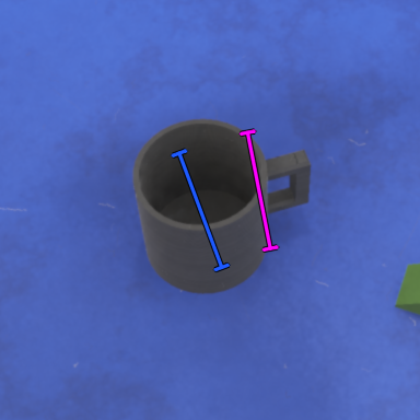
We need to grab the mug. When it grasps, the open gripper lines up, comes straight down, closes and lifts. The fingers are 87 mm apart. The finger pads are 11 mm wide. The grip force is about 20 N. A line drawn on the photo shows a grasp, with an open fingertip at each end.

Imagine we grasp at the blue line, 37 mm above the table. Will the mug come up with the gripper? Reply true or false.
true
